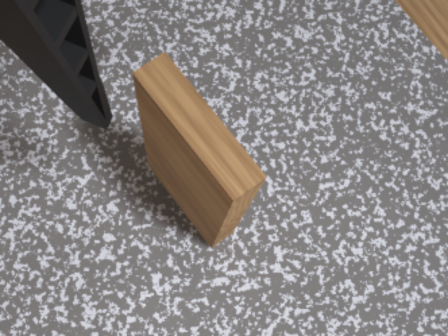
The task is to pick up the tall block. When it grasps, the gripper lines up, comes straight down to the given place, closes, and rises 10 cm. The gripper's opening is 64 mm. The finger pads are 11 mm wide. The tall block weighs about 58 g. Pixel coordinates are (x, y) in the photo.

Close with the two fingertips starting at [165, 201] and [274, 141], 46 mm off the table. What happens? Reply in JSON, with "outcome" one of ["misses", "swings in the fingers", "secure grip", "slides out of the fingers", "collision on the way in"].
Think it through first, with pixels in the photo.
Way in: clear.
The fingers overlap it by 44 mm from their tips.
Width at the pads: 22 mm
Once gripped, the pads press on it head-on.
Weight: about 58 g
Center of mass: [192, 169], 8 mm horizontally from the middle of where it's gripped
The pads can hold that.
Answer: {"outcome": "secure grip"}
